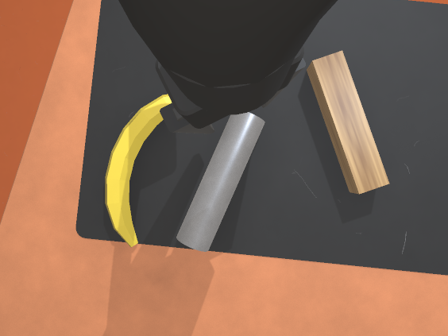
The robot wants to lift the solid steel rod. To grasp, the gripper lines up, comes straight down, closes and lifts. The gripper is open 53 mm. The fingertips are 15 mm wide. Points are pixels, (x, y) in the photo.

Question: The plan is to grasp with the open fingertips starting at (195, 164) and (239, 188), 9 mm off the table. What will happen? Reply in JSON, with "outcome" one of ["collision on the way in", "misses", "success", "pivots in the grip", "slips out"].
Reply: {"outcome": "success"}
